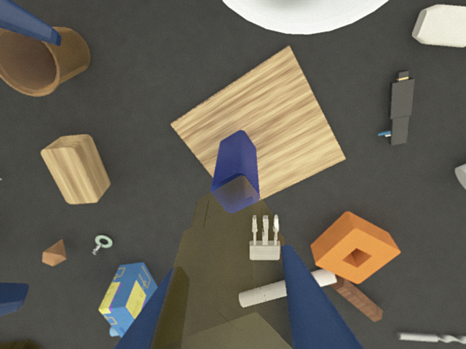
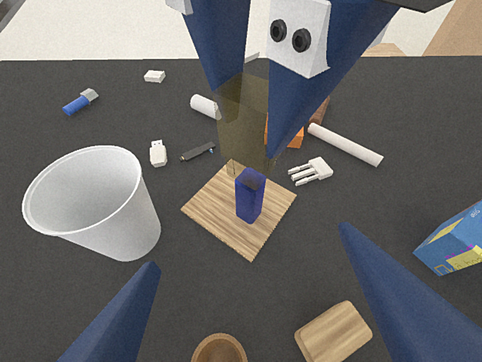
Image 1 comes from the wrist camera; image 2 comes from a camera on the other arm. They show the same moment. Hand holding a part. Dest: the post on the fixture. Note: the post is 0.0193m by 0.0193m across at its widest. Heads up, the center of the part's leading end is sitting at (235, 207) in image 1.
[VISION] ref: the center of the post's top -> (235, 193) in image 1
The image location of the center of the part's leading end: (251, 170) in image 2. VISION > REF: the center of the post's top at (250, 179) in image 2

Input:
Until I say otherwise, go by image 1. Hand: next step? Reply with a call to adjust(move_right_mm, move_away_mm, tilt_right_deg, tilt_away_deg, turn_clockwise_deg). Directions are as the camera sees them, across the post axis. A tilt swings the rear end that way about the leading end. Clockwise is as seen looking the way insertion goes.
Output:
adjust(-0.1, -0.2, 0, 2, 1)
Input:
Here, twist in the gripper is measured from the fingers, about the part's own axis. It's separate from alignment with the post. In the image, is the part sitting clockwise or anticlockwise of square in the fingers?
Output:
anticlockwise
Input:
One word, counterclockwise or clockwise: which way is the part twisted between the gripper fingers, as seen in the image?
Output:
counterclockwise
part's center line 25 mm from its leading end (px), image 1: (232, 247)
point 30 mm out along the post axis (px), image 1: (233, 238)
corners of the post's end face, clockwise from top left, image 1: (207, 188), (241, 170), (262, 199), (229, 215)
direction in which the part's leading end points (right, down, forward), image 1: [0.04, -0.50, 0.86]
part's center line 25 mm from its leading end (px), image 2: (251, 145)
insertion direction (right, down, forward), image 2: [0.00, 0.61, 0.79]
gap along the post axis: 1.03 cm
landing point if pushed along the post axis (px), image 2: (250, 179)
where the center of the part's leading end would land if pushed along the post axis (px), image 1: (235, 194)
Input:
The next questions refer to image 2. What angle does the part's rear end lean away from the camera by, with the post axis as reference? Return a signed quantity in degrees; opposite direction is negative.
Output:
-1
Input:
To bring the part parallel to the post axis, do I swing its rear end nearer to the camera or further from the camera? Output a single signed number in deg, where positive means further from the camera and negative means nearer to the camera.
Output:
1
